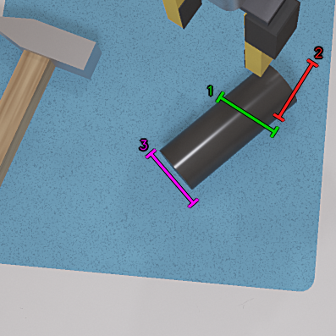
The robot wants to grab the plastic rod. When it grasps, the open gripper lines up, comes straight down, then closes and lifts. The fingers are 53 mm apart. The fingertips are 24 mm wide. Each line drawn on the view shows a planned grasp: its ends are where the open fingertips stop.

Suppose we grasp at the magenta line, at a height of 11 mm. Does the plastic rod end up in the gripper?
Yes
